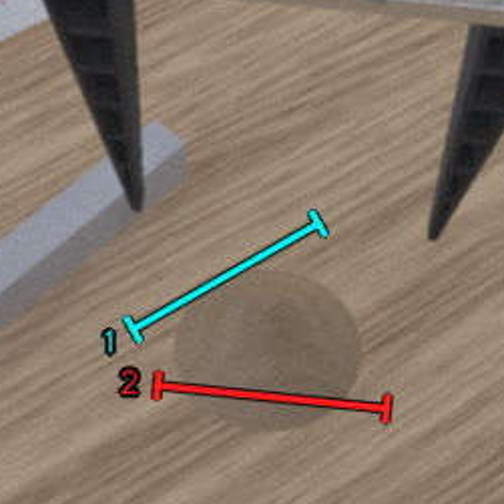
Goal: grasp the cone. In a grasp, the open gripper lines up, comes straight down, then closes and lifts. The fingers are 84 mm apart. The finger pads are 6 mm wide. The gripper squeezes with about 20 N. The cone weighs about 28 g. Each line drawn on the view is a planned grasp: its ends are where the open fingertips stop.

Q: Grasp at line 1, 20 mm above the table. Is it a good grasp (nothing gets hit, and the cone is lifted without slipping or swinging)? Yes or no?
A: No
